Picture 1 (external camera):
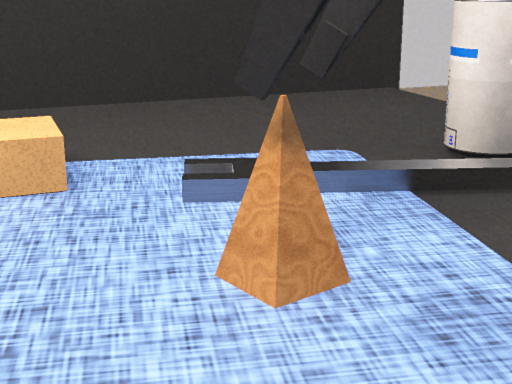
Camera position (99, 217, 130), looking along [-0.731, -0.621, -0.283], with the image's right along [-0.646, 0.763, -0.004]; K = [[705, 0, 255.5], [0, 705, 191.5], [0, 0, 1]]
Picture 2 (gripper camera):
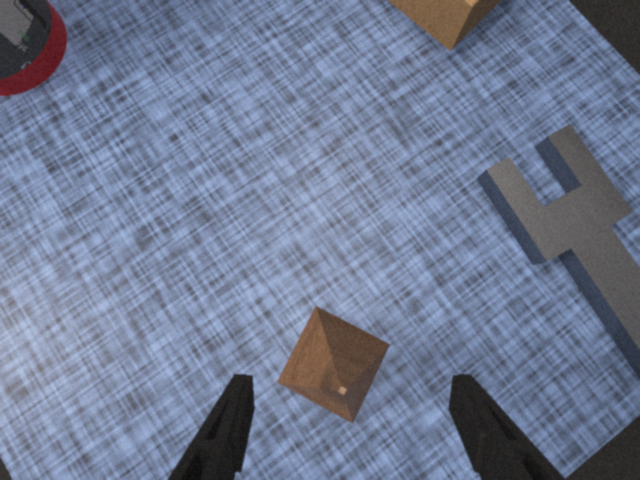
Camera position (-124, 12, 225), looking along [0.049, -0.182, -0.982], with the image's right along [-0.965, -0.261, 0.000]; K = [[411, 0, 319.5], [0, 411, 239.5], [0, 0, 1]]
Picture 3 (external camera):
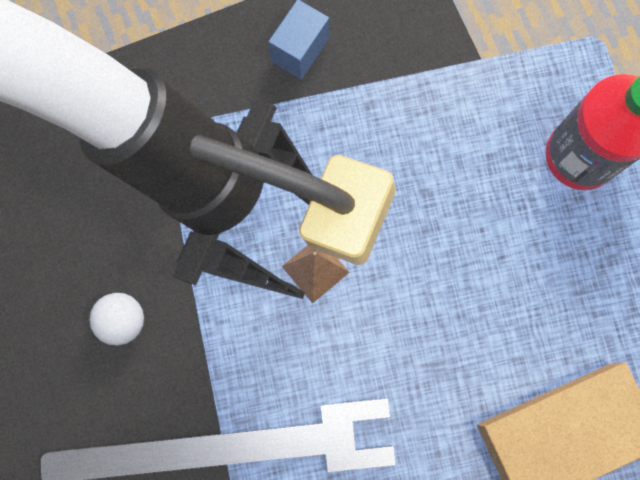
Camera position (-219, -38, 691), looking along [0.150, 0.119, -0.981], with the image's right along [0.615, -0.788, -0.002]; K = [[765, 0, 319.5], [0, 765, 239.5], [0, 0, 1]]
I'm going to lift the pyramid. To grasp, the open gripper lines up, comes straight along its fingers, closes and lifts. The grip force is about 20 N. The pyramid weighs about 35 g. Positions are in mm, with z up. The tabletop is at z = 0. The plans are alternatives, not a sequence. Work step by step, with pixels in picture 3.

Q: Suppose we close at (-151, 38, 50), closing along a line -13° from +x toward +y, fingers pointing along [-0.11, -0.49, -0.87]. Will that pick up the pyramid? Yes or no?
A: Open fingertips: (272, 291) and (328, 246)
Their height above the table: 50 mm
Way in: clear.
The fingers overlap it by 17 mm from their tips.
Width at the pads: 20 mm
Once gripped, the pads press on it about 15° from head-on.
Weight: about 35 g
Center of mass: (315, 265)
The pads can hold that.
Answer: Yes

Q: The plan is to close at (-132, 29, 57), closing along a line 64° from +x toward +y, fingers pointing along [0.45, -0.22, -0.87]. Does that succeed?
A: Open fingertips: (306, 224) and (338, 289)
Their height above the table: 57 mm
Way in: clear.
The fingers overlap it by 27 mm from their tips.
Width at the pads: 17 mm
Once gripped, the pads press on it about 20° from head-on.
Weight: about 35 g
Center of mass: (315, 265)
The pads can hold that.
Answer: Yes
